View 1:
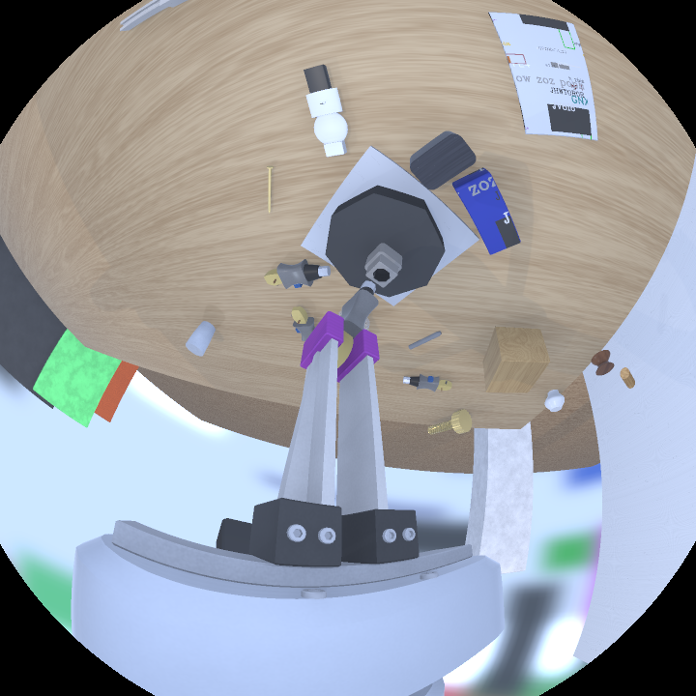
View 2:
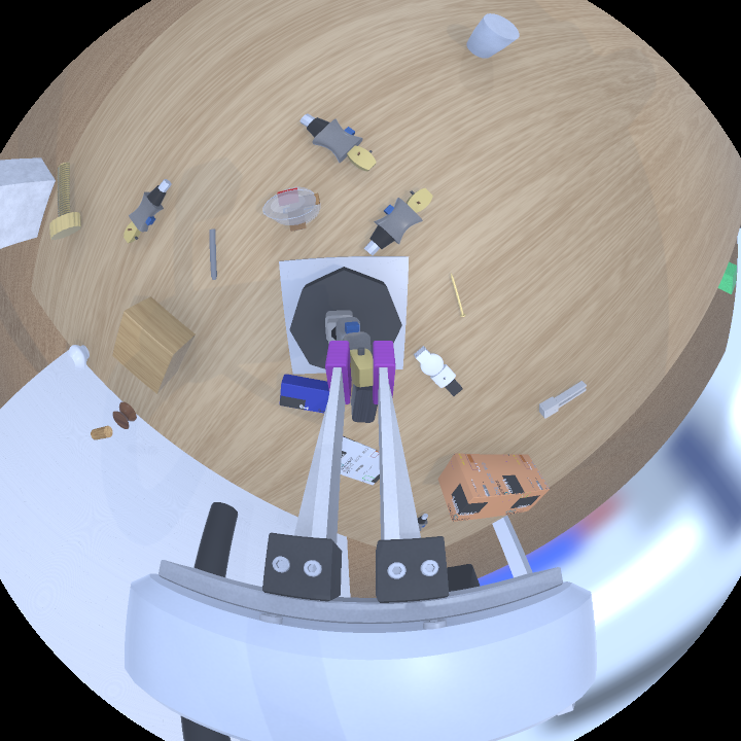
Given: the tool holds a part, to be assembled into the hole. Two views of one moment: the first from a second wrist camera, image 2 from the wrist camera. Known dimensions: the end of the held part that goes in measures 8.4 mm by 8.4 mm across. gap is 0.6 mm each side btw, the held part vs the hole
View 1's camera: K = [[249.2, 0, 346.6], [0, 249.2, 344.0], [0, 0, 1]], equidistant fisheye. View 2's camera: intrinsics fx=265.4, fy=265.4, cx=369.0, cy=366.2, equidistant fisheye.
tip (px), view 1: [369, 286]
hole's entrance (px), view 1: [381, 275]
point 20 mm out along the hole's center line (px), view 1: [377, 295]
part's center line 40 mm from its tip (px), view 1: [347, 330]
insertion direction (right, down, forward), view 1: [0.21, -0.78, 0.58]
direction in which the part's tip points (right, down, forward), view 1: [0.35, -0.72, 0.60]
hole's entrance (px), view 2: [339, 333]
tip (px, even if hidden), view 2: [343, 327]
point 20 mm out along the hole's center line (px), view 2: [338, 346]
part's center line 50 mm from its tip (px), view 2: [359, 362]
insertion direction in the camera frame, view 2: [-0.09, -0.49, 0.87]
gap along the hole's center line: 7.5 mm
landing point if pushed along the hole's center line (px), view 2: [343, 323]
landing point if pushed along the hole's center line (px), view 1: [371, 279]
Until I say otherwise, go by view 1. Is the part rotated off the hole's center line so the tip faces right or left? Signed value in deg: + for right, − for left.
8.2
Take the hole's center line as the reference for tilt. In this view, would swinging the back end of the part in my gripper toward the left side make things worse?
Yes
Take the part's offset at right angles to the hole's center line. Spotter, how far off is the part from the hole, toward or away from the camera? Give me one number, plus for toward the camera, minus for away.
-4.8 mm
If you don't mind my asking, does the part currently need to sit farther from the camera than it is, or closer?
closer
